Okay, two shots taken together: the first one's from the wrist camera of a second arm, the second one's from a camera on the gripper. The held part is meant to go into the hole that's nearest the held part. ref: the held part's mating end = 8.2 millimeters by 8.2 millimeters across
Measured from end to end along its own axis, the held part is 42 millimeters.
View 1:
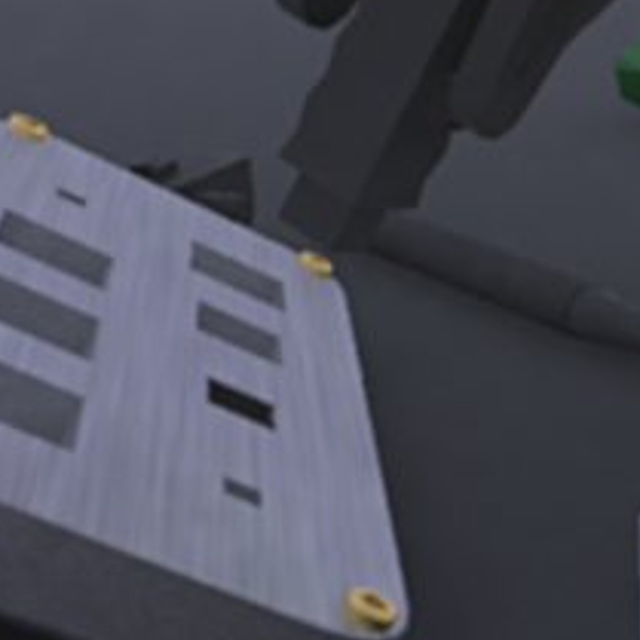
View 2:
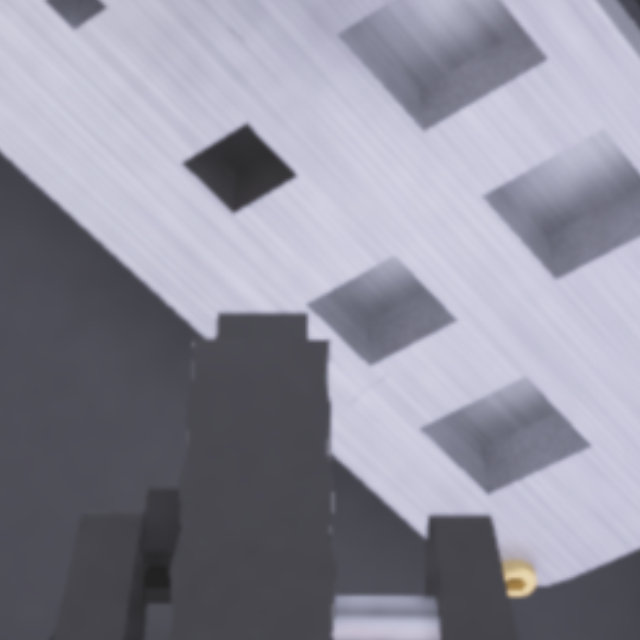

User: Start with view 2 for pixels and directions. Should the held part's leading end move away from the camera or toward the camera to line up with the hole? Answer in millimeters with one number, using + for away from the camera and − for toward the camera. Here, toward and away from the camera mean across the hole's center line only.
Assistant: -2.8

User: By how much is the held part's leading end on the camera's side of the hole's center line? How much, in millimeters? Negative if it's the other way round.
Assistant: -2.8

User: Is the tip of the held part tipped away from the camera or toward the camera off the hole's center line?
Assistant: away

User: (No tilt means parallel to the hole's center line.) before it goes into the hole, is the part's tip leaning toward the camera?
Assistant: no

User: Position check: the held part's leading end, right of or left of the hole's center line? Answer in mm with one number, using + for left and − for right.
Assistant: -3.1

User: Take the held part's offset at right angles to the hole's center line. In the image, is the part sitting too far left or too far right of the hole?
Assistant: Right

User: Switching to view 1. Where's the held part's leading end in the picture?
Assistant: x=321, y=235

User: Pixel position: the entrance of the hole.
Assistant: x=241, y=403

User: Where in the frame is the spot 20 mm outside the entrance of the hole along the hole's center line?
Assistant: x=320, y=261

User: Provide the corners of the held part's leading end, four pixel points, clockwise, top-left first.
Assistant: x=278, y=218, x=314, y=219, x=363, y=252, x=328, y=252

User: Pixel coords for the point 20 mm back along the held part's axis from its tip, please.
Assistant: x=397, y=89

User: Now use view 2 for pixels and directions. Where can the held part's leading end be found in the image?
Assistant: x=263, y=344

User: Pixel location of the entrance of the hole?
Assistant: x=240, y=169

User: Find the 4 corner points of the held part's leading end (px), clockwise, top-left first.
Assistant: x=219, y=311, x=306, y=312, x=305, y=376, x=221, y=376

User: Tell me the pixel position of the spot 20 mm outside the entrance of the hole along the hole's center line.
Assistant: x=231, y=306

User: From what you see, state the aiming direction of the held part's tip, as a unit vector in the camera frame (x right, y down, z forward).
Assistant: [0.01, -0.49, 0.87]

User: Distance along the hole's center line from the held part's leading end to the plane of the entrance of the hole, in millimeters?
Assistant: 21.8 mm

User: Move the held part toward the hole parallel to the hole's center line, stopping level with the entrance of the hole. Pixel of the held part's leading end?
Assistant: x=268, y=191

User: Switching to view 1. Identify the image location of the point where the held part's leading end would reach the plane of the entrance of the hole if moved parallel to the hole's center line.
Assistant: x=236, y=389
